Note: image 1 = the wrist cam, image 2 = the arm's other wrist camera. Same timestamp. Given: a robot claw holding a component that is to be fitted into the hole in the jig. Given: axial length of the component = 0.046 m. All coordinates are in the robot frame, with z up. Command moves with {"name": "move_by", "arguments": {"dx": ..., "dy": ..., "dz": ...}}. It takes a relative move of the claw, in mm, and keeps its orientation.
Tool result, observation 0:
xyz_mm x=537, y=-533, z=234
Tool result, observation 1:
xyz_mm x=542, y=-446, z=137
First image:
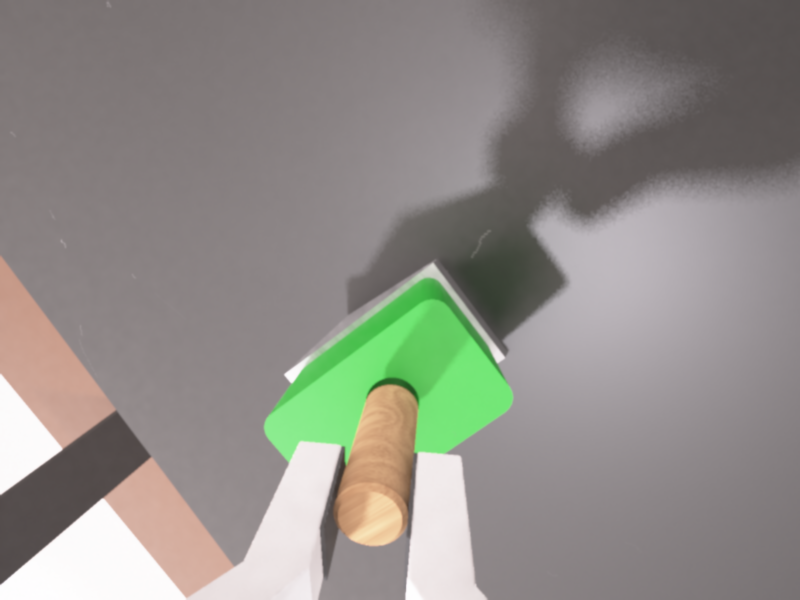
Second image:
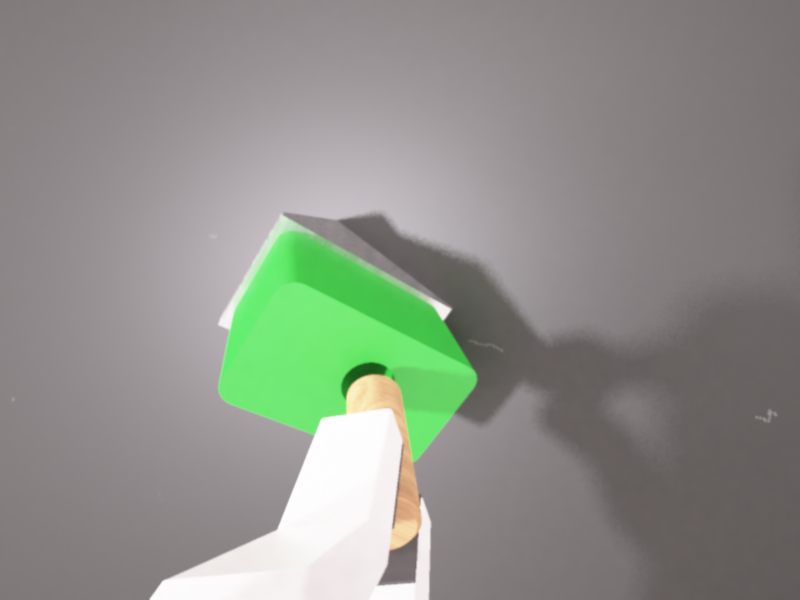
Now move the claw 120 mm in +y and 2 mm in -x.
{"name": "move_by", "arguments": {"dx": -2, "dy": 120, "dz": 0}}

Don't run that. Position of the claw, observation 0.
x=537, y=-533, z=234
